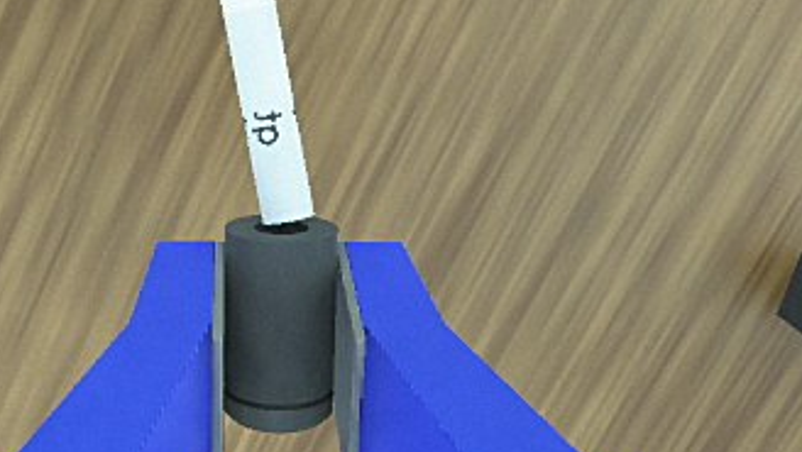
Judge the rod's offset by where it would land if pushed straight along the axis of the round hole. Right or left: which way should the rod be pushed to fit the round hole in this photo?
It should be pushed to the left.

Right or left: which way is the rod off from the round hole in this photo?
It's off to the right.

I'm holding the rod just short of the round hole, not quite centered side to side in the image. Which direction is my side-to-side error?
Rightward.

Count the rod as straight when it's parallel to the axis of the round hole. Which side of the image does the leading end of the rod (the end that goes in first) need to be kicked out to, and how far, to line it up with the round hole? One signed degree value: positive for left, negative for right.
11.6°

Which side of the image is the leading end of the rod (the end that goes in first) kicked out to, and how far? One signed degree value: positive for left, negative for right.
-11.6°

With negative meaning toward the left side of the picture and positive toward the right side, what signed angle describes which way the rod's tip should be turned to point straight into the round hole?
-11.6°

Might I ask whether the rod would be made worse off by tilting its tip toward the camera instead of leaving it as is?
Yes

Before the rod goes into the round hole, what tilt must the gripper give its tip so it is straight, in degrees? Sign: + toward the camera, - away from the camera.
-7.4°

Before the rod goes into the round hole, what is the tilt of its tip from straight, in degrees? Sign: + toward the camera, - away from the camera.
+7.4°
